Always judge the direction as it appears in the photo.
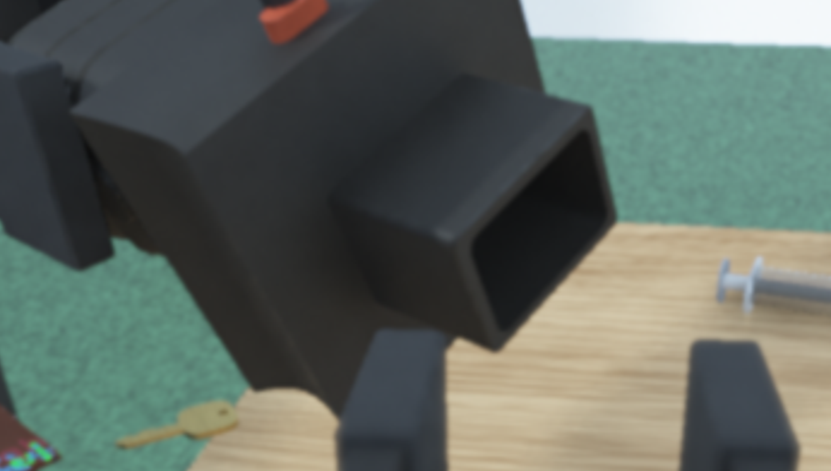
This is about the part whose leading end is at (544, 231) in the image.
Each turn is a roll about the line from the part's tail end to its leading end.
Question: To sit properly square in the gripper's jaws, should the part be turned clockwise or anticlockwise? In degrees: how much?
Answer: 18° clockwise
